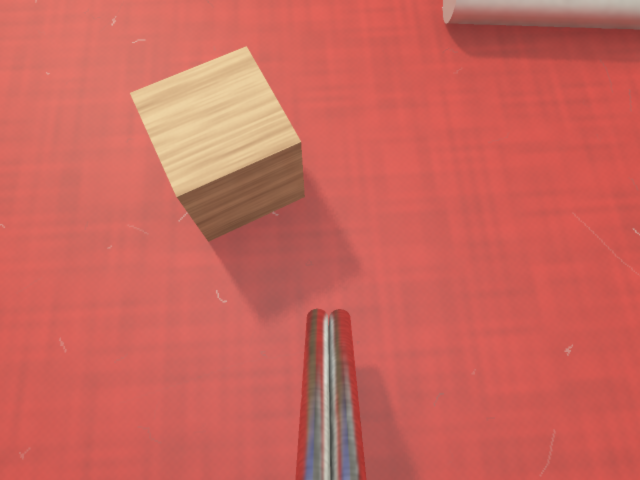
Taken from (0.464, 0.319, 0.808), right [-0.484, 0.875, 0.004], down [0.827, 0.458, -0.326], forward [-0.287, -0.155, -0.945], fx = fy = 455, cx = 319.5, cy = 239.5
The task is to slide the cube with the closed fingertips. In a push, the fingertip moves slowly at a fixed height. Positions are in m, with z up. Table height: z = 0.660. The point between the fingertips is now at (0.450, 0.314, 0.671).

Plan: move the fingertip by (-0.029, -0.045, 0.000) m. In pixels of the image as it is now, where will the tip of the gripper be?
(249, 195)

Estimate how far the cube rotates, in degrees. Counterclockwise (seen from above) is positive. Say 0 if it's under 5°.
0

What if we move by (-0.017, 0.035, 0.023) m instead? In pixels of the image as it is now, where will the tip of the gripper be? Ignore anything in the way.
(487, 340)

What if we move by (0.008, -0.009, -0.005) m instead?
(289, 351)

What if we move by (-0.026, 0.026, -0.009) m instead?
(437, 314)

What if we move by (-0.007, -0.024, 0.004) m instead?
(268, 281)

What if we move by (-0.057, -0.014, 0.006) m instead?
(375, 162)
